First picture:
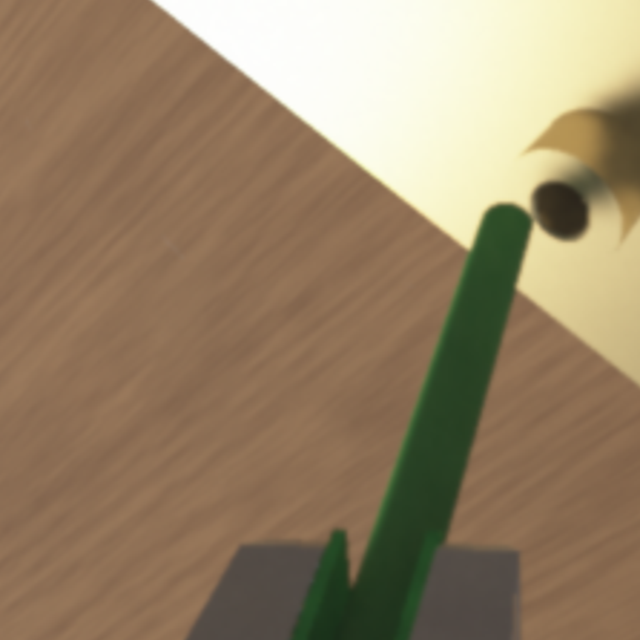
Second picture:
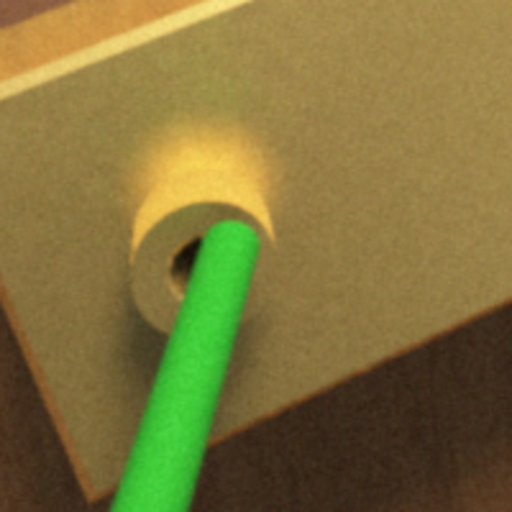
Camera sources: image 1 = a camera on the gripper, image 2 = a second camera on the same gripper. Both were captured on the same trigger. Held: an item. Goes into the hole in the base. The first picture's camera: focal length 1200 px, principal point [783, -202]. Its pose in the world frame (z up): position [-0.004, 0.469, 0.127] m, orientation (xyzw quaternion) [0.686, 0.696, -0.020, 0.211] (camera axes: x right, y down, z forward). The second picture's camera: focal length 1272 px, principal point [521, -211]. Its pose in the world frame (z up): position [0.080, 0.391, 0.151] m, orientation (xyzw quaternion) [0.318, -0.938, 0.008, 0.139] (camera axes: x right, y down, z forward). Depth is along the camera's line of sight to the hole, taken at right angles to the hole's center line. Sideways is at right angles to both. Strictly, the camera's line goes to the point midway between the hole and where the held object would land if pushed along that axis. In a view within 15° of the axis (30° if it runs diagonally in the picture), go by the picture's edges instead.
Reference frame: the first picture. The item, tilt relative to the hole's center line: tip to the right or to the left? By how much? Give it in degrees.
17° left
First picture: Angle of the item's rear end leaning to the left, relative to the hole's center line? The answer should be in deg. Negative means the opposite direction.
-17
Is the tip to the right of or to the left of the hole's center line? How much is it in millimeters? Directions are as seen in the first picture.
2.5 mm left
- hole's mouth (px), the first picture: [560, 211]
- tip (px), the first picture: [506, 223]
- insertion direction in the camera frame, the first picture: [0.32, -0.26, 0.91]
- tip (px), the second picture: [231, 245]
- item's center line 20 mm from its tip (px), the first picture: [441, 431]
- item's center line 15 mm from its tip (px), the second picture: [183, 400]
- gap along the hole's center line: 2.4 mm
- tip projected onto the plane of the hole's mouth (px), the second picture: [229, 231]
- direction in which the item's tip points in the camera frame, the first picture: [-0.02, -0.31, 0.95]
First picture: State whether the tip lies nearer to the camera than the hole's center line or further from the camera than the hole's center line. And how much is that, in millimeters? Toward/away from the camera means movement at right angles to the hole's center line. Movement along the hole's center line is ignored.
2.3 mm further
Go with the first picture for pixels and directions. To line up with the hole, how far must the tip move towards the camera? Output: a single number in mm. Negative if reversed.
+2.3
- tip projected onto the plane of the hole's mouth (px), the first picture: [522, 206]
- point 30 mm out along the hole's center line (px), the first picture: [299, 518]
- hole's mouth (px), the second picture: [204, 270]
